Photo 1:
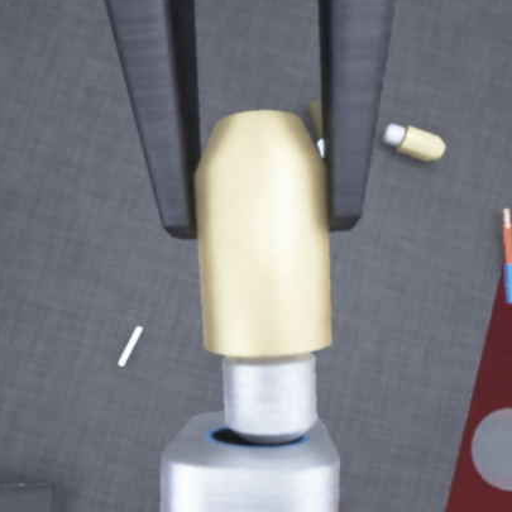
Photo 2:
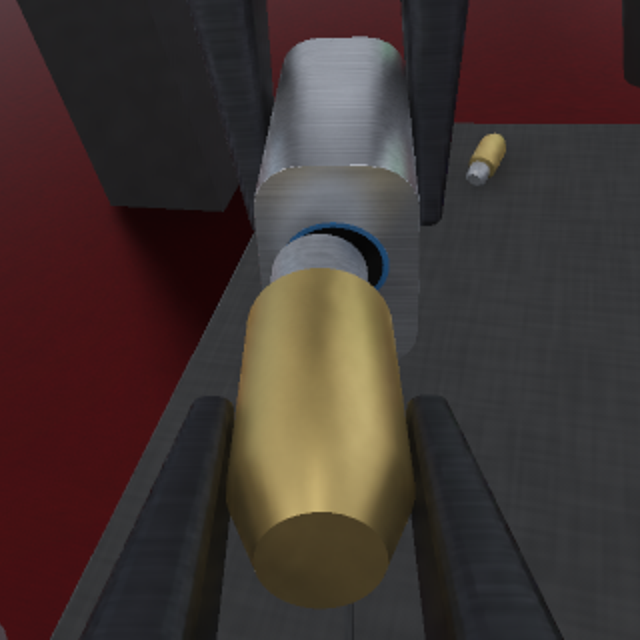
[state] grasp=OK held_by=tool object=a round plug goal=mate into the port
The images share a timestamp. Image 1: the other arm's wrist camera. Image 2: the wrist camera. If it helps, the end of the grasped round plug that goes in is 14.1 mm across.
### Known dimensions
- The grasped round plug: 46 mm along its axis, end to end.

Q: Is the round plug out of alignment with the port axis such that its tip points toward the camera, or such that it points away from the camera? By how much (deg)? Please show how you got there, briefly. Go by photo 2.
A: Tip at (319, 266)
30 mm back along its center line: (320, 424)
If it were straight, that would be at (305, 448)
The difference has a component of 22.2 px toward the camera
At about 5.86 px/mm, that's 22.2 / 5.86 = 3.8 mm
Its rear end leans asin(3.8 / 30) = 7° that way, so its tip points away from the camera
So: Away, 7°

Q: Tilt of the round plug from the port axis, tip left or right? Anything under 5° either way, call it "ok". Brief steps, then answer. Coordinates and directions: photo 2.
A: Tip at (319, 266)
30 mm back along its center line: (320, 424)
If it were straight, that would be at (305, 448)
The difference has a component of 12.8 px right
At about 8.79 px/mm, that's 12.8 / 8.79 = 1.5 mm
Its rear end leans asin(1.5 / 30) = 3° that way, so its tip points left
So: ok

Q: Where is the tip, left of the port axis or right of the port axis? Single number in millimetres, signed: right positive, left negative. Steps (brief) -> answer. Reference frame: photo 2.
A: Tip at (319, 266), port at (335, 265)
Gap along the axis ≈ 0.8 mm
Pushed straight in, it lands at (319, 263)
Its miss has a component of 15.2 px left
Scale that way ≈ 6.64 px/mm
Offset = 15.2 / 6.64 = 2.3 mm
So: -2.3
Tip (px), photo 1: (271, 431)
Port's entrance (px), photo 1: (257, 435)
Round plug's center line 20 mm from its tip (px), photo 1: (265, 304)
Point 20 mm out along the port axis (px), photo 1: (259, 309)
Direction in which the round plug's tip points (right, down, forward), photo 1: [0.05, 0.99, 0.12]
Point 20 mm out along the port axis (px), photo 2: (329, 374)
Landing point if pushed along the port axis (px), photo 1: (271, 436)

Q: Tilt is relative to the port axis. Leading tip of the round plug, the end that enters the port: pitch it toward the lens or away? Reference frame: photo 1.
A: Toward the lens
